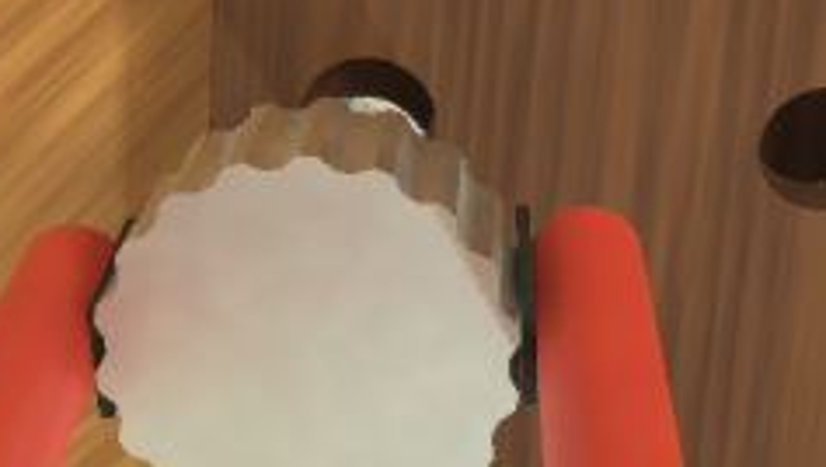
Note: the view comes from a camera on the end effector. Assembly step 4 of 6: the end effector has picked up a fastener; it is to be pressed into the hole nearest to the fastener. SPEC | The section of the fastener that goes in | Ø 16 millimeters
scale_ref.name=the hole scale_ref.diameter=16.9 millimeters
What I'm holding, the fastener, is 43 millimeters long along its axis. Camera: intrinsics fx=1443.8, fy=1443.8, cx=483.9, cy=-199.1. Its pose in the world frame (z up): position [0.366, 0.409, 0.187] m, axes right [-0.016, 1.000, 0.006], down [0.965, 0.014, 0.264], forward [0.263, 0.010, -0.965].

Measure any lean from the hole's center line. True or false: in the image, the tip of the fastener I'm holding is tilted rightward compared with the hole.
True
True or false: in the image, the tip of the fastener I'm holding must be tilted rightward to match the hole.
False
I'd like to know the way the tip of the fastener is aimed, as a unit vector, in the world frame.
[0.08, 0.04, -1.00]
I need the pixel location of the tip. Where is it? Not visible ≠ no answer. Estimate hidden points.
[363, 155]
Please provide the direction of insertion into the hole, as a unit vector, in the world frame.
[0.00, 0.00, -1.00]
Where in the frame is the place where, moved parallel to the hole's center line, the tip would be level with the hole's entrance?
[367, 128]
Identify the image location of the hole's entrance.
[367, 120]
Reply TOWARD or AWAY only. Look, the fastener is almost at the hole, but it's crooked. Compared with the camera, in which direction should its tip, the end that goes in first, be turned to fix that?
TOWARD
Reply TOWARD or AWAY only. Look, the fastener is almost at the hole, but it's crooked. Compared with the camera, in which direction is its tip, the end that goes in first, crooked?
AWAY
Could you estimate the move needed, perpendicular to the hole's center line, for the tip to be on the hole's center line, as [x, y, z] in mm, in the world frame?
[-1.1, 0.0, 0.0]
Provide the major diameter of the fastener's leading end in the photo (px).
122
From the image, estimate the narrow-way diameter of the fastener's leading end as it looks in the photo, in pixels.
114
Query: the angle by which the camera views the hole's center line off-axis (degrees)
28
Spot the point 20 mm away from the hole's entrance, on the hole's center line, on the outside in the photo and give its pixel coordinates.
[354, 208]
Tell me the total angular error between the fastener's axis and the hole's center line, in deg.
5
